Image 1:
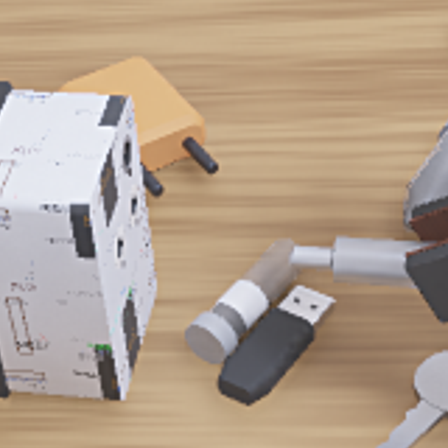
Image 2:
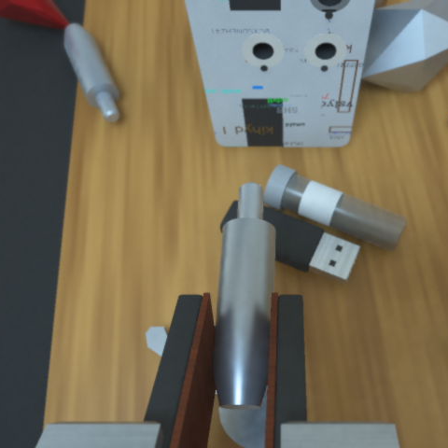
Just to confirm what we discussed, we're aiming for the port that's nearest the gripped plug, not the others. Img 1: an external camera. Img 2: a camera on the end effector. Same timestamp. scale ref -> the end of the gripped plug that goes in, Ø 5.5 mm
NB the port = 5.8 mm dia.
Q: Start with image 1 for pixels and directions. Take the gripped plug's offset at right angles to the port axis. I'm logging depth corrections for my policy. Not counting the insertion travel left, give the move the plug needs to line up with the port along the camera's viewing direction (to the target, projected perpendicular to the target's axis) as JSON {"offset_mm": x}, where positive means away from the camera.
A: {"offset_mm": 2.3}

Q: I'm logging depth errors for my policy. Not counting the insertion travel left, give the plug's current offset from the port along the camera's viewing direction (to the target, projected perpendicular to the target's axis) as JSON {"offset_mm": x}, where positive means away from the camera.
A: {"offset_mm": -2.3}

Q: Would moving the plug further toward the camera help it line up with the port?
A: No

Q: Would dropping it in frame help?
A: Yes
